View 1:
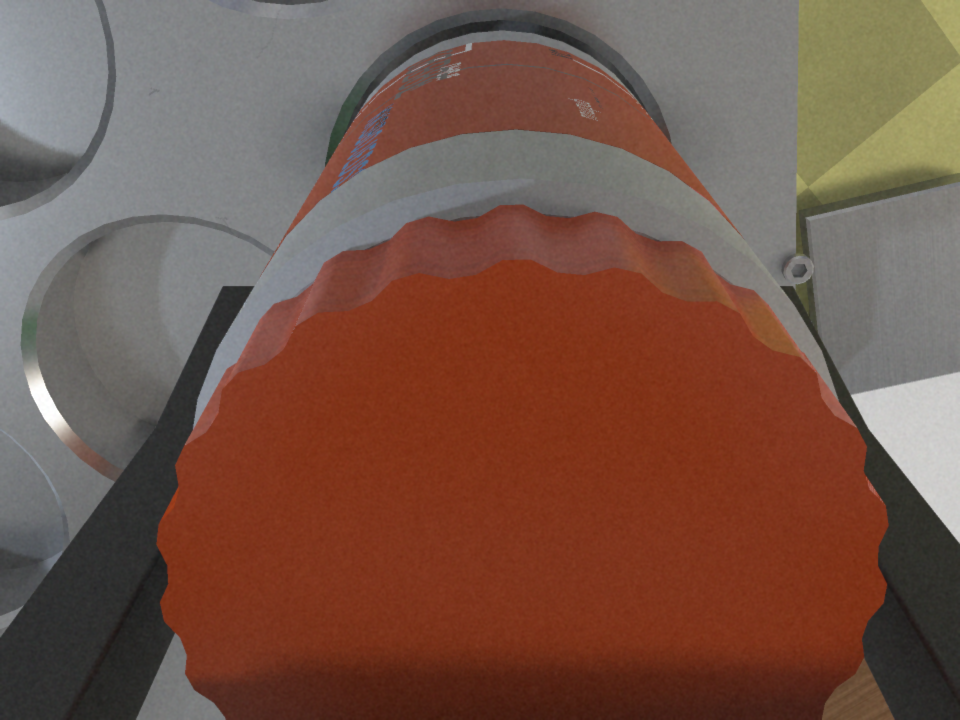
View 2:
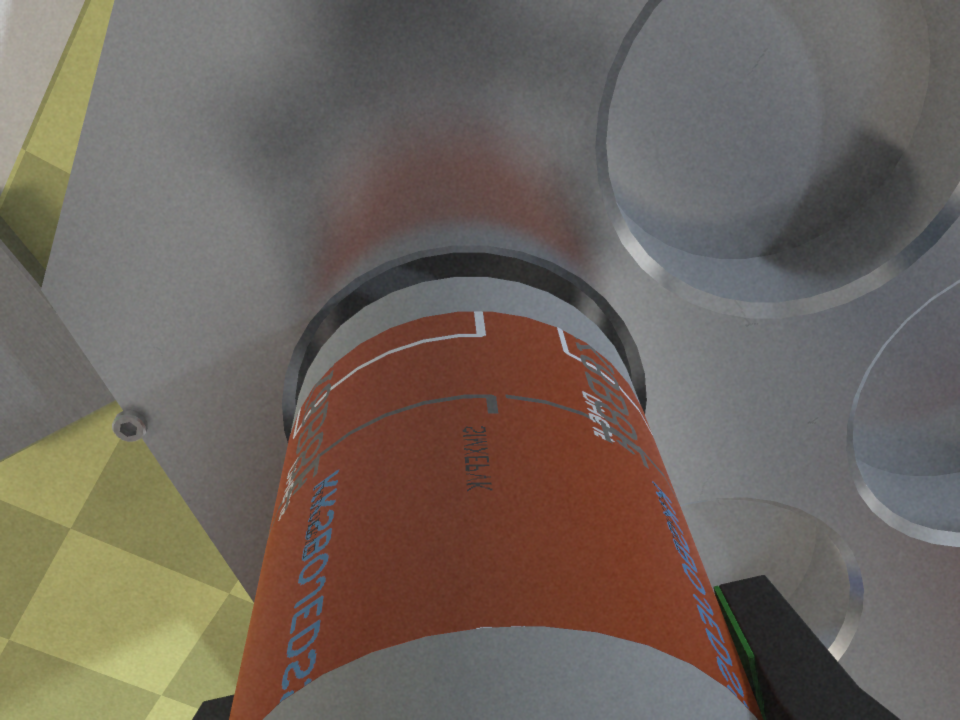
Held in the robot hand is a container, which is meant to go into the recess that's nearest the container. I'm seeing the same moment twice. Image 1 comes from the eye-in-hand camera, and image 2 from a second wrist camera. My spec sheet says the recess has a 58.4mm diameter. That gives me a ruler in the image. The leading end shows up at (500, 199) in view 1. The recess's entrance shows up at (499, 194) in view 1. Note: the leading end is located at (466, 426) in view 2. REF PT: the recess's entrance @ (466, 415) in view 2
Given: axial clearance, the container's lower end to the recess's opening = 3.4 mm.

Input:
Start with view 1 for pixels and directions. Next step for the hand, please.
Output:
It's lined up and straight, so slide it straight in.
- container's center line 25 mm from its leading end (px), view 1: (503, 246)
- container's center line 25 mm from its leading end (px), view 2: (474, 518)
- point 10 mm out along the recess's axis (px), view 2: (469, 447)
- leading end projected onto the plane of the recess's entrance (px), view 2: (466, 415)
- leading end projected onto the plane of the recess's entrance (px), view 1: (500, 194)
